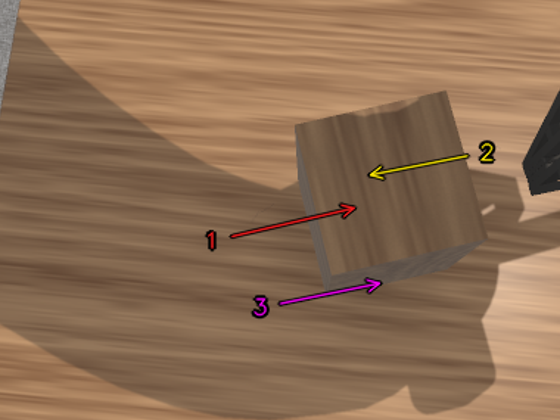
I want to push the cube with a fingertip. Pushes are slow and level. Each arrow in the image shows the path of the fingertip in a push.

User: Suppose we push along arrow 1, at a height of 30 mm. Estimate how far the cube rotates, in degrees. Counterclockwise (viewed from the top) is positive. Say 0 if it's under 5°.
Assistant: 0
